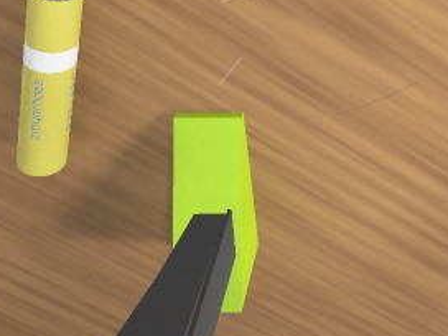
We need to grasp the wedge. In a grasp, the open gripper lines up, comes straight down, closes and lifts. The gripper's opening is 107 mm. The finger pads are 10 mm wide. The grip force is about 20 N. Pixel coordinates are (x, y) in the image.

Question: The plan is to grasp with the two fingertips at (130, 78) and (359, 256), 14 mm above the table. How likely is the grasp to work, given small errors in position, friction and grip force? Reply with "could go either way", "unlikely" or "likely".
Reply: unlikely
